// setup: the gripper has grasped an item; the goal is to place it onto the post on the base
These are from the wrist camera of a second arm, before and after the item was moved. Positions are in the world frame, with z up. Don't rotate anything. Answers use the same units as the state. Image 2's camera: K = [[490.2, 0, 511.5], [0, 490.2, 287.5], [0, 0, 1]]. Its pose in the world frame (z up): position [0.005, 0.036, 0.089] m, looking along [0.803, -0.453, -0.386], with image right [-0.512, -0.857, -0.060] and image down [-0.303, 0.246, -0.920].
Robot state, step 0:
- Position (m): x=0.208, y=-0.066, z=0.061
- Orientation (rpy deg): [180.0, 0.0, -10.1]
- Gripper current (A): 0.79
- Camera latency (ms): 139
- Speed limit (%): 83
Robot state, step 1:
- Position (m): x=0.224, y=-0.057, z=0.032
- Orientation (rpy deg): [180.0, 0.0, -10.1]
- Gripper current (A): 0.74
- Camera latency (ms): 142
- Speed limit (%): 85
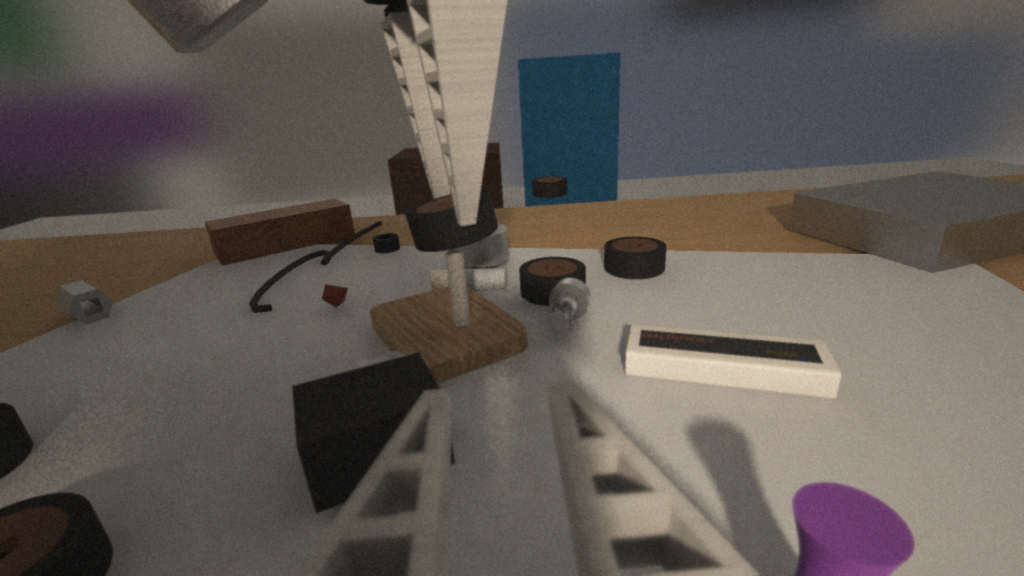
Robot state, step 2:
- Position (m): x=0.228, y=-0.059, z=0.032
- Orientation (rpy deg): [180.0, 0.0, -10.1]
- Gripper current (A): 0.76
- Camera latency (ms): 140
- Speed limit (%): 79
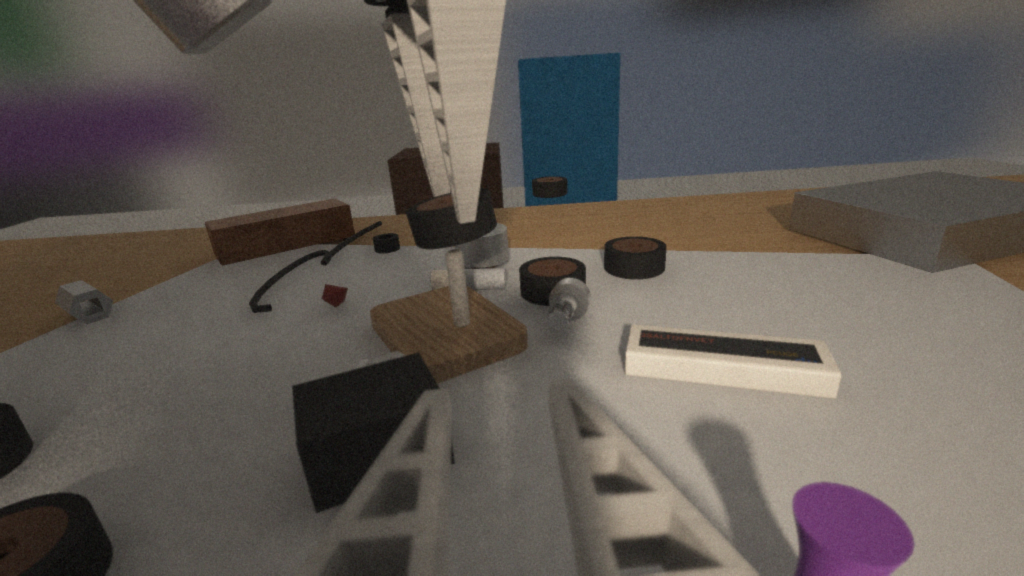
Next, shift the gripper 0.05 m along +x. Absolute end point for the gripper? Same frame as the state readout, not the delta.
x=0.278, y=-0.059, z=0.032
